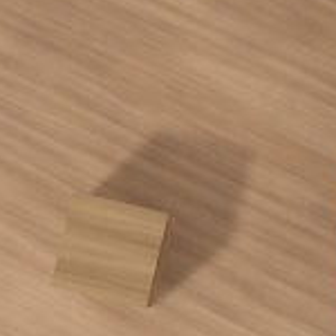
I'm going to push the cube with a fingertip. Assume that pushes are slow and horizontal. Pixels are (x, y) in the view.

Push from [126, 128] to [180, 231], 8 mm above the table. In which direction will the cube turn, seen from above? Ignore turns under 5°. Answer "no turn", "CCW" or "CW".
CW
